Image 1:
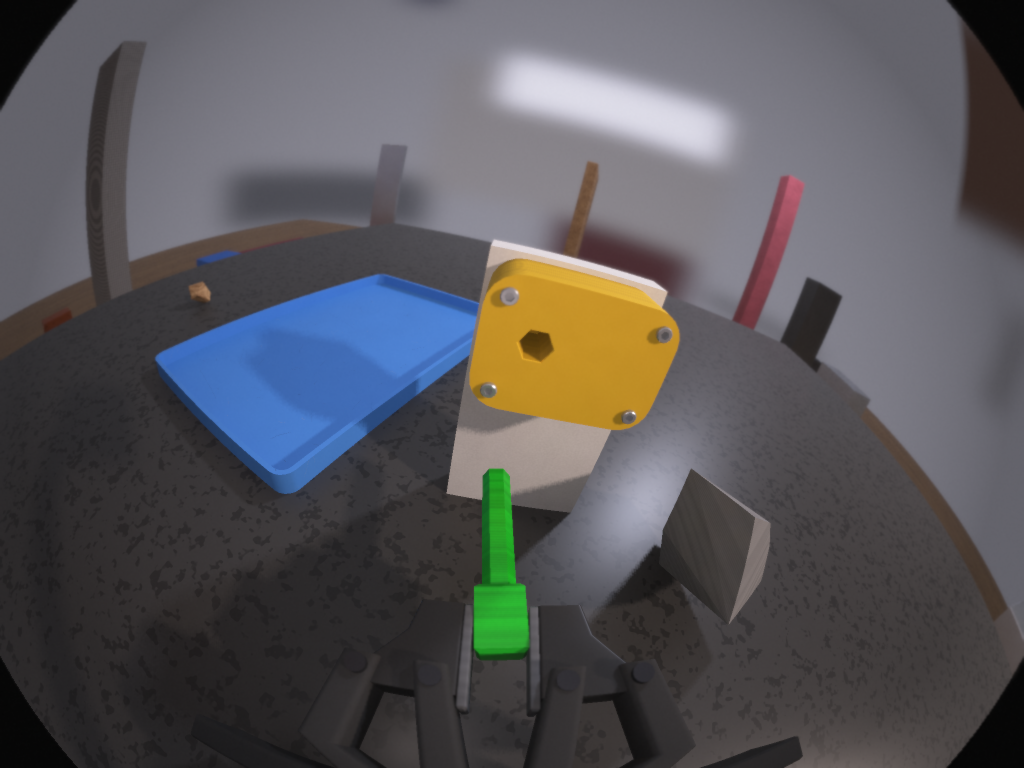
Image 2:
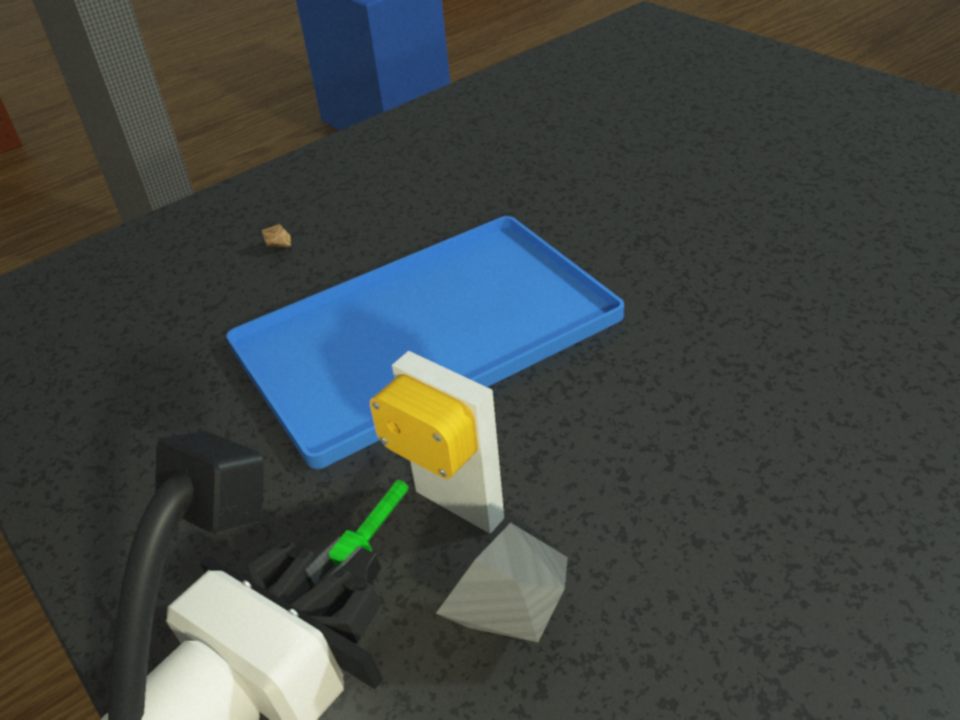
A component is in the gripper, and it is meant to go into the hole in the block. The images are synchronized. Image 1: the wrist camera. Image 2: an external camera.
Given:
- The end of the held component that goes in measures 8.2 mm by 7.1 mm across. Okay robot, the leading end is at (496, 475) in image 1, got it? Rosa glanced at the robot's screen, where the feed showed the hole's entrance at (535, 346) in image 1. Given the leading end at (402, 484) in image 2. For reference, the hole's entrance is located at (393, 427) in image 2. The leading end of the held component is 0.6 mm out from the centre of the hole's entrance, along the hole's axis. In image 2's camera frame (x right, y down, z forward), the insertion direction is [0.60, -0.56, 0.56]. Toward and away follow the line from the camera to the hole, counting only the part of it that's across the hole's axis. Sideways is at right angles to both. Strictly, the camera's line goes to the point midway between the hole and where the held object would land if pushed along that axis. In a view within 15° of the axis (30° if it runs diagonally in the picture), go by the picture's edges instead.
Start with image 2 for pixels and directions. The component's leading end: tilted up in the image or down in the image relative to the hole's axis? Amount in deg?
7° up
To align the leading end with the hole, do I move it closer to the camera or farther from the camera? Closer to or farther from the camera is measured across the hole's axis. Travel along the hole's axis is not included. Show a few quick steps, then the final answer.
Image 2: leading end at (402, 484), hole at (393, 427)
Image 1: leading end at (496, 475), hole at (535, 346)
Let g be the gap along the axis, d the offset away from image 2's camera, and s the offset downward in image 2
s ≈ 24.0 mm
In image 2 it looks 16.5 mm out along the axis: 0.89 g + 0.46 d - 0.01 s = 16.5
In image 1 it looks -15.5 mm across the axis (right is positive): -0.82 d + 0.57 s = -15.5
Solving: g = 0.4 mm, d = 35.6 mm
Final answer: Closer
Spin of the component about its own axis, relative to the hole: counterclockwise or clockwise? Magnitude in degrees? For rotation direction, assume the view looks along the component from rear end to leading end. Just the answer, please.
10° counterclockwise
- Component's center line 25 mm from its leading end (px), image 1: (498, 549)
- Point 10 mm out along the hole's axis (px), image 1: (537, 366)
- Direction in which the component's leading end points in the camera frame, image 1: [-0.05, -0.59, 0.80]
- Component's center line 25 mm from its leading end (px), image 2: (374, 521)
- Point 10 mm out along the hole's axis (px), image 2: (380, 440)
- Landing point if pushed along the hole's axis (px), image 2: (403, 484)
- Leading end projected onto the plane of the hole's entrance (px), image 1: (496, 473)
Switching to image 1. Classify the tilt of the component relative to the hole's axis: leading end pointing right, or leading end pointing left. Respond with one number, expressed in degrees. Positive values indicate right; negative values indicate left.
-4
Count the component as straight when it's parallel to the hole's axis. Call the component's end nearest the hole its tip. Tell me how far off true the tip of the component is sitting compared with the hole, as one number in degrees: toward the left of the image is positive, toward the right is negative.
4°
